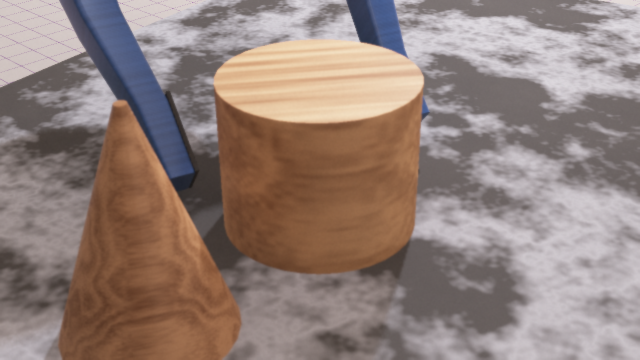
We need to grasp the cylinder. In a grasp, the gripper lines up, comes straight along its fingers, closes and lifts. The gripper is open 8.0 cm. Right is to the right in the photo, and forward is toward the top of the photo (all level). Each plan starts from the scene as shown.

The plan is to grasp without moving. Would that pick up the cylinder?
No.

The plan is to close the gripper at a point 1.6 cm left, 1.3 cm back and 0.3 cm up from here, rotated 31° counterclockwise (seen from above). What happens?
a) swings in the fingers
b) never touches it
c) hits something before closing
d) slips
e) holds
d

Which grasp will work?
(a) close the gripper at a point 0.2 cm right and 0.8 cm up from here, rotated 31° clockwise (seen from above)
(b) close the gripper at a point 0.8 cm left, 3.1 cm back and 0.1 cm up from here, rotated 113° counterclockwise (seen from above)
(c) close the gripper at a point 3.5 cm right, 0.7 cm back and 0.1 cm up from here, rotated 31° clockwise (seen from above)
(b)

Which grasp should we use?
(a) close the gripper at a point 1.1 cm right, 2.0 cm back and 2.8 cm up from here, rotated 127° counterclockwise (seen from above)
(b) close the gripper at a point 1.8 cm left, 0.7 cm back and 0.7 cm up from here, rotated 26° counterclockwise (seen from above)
(a)

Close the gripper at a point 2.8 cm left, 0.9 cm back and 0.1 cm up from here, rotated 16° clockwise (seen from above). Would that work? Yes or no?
No

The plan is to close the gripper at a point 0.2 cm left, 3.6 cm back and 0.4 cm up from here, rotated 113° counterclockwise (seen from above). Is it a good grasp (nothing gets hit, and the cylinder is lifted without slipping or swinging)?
Yes

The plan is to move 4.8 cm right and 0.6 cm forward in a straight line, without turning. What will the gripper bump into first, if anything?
The cylinder

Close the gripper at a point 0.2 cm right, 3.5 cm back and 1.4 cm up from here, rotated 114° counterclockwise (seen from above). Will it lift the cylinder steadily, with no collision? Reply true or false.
true

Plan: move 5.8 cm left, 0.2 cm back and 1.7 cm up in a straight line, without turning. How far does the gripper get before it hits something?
All the way
